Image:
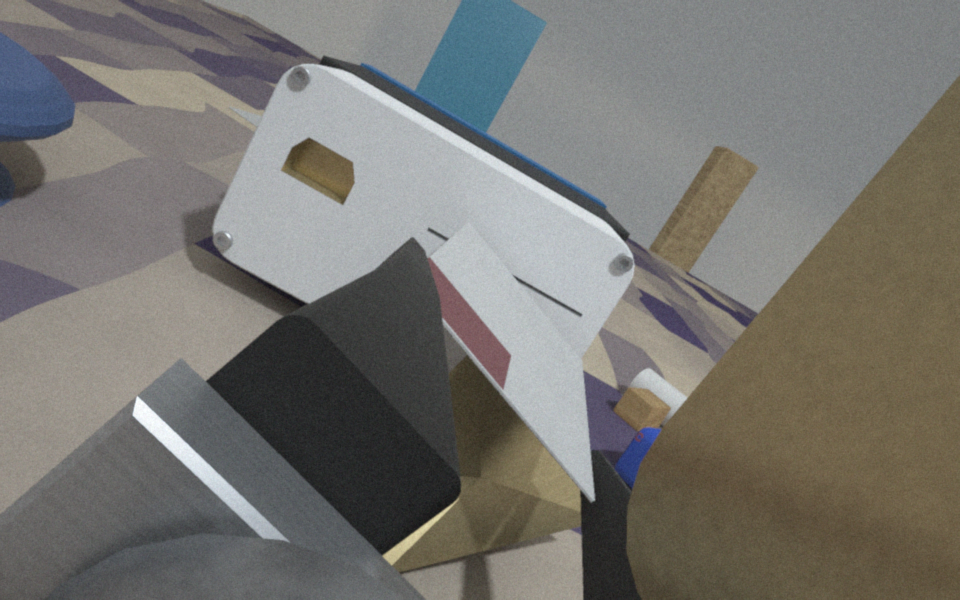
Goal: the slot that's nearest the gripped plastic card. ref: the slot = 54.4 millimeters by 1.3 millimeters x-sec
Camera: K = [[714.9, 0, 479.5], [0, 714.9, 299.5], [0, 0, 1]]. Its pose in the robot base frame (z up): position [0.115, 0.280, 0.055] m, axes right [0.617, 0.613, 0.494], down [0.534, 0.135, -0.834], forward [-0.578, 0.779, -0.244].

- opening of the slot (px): (505, 273)
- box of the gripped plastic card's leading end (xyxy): [469, 225, 579, 358]

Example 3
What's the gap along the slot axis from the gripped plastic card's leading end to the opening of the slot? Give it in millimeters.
Unclear when looking along the axis: about 0 to 18 mm. A look from the side would settle it.

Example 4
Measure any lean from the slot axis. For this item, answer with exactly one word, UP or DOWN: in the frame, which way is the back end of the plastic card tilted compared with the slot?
UP

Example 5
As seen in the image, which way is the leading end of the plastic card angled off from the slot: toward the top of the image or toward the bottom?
bottom
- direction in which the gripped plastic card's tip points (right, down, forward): [0.11, -0.22, 0.97]
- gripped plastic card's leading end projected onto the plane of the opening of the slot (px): (524, 287)

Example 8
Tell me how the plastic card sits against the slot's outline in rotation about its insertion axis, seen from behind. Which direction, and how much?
Clockwise, 21 degrees

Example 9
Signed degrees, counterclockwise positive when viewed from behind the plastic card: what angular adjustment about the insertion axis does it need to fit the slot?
+21
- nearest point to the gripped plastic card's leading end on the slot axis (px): (505, 277)

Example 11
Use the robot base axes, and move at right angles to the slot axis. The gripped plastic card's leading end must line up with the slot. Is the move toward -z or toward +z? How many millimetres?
1.1 mm +z

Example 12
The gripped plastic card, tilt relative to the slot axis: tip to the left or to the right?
right

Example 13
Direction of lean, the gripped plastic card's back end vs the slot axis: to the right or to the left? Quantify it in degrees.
5° left
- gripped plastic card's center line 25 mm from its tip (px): (520, 312)

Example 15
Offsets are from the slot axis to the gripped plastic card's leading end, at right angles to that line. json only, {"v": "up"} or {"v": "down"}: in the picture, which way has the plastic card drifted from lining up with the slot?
{"v": "down"}
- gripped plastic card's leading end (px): (524, 292)

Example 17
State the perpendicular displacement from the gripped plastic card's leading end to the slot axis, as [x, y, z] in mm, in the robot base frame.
[-5.4, -4.9, 1.1]

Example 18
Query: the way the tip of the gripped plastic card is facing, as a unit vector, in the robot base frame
[-0.61, 0.79, 0.00]
